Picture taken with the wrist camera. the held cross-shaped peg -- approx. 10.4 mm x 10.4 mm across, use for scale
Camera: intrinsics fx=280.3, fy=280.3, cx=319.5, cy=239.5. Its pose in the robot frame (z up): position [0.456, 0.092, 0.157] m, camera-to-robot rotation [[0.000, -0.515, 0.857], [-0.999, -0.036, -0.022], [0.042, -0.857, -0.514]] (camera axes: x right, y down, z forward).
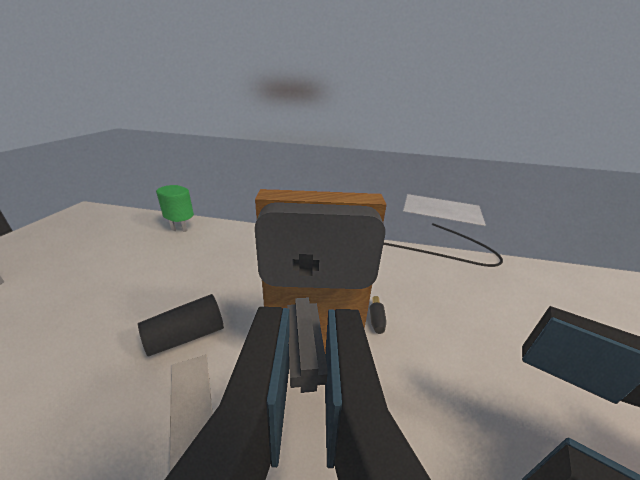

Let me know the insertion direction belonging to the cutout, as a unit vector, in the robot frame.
[1.00, 0.00, 0.00]
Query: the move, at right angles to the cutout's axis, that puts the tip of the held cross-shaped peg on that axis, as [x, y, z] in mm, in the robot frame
[0.0, -0.2, -1.3]
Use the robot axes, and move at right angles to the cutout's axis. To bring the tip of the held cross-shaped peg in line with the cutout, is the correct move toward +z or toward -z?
-z
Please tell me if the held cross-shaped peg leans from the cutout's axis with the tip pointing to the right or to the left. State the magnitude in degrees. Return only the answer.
left, 7°
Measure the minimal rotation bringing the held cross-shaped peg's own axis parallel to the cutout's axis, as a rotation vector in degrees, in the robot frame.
[0, 0, -7]
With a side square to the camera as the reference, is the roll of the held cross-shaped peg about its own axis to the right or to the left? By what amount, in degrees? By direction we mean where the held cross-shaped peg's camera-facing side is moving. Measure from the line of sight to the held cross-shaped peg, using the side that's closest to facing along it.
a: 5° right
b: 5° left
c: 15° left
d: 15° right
a
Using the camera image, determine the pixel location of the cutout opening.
[305, 265]
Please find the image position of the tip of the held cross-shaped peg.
[301, 308]
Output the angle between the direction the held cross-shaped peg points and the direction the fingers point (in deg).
9°
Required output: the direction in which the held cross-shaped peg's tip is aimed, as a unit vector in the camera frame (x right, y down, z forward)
[-0.13, -0.51, 0.85]
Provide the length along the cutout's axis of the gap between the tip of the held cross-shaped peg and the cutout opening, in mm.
28 mm
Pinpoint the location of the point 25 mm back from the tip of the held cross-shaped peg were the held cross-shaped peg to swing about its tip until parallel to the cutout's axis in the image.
[297, 373]
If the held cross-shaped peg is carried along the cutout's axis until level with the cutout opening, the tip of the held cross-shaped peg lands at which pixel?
[305, 262]
